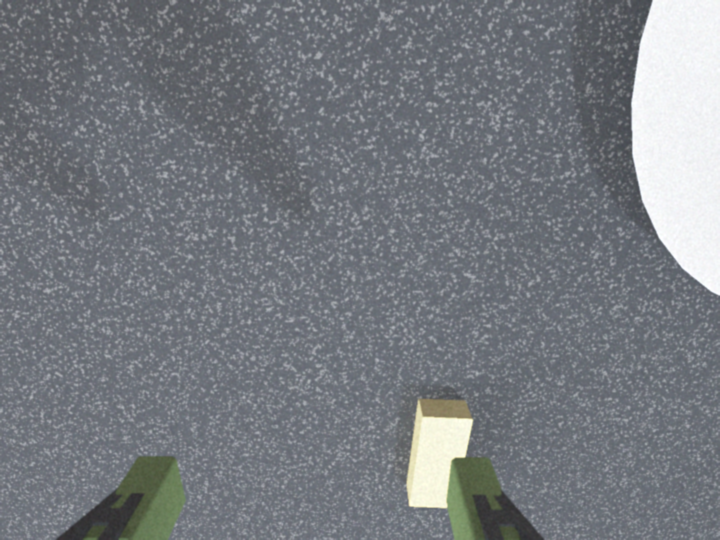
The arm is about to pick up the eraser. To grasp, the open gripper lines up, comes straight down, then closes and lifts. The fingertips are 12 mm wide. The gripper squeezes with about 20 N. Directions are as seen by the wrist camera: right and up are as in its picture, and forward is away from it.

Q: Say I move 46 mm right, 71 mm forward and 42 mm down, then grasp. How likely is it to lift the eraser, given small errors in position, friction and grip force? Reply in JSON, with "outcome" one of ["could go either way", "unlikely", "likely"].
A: {"outcome": "unlikely"}
